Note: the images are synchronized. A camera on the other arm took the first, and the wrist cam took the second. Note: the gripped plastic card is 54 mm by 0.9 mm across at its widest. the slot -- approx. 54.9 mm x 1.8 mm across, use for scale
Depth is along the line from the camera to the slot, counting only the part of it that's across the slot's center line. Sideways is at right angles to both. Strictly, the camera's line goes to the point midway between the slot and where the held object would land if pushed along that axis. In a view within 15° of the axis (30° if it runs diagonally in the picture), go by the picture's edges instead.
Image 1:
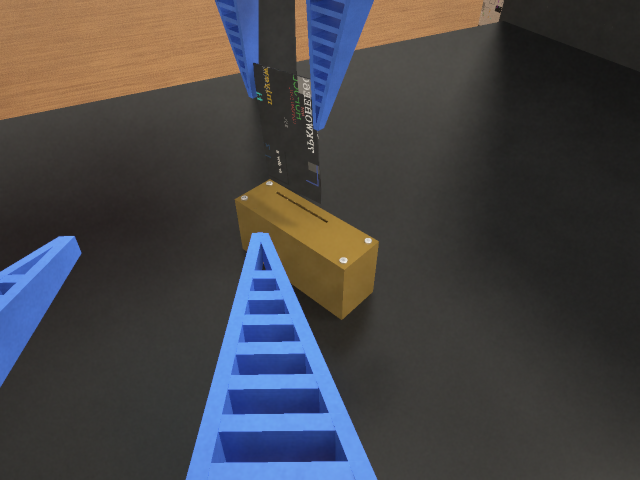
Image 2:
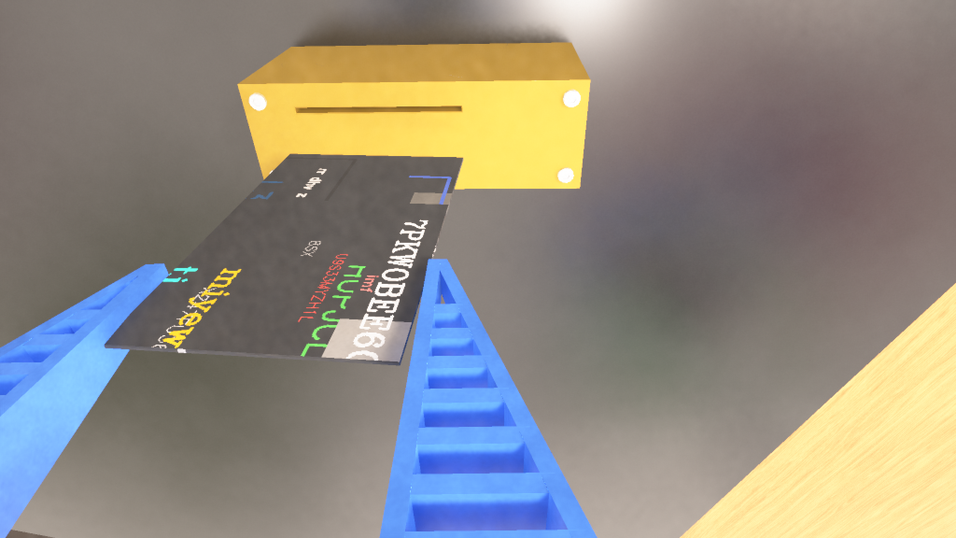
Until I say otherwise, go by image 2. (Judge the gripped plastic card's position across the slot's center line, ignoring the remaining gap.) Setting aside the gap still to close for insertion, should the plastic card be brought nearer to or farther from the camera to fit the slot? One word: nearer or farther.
nearer
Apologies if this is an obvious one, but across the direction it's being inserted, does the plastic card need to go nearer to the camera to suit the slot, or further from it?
nearer
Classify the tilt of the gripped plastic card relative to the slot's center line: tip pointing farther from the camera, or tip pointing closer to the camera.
Closer
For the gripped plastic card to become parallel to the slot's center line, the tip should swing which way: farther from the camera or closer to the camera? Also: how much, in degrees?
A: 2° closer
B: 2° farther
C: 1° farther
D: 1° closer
B
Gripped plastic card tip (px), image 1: (294, 190)
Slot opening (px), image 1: (300, 206)
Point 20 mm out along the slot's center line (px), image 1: (299, 184)
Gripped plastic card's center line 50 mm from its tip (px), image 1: (287, 126)
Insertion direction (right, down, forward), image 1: [0.01, 0.74, 0.68]
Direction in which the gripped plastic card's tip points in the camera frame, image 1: [0.06, 0.77, 0.64]
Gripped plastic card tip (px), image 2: (375, 156)
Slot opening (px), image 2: (377, 109)
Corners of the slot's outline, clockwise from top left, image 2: (296, 108), (459, 106), (459, 111), (297, 113)
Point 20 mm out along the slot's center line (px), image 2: (365, 131)
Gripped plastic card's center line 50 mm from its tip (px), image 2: (318, 243)
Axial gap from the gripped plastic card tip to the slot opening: 20 mm
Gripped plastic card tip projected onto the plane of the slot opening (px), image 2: (387, 133)
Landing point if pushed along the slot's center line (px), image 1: (295, 212)
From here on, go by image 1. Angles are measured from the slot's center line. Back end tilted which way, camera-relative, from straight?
Away from the camera.
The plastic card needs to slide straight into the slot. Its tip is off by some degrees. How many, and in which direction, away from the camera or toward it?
3 degrees, toward the camera.
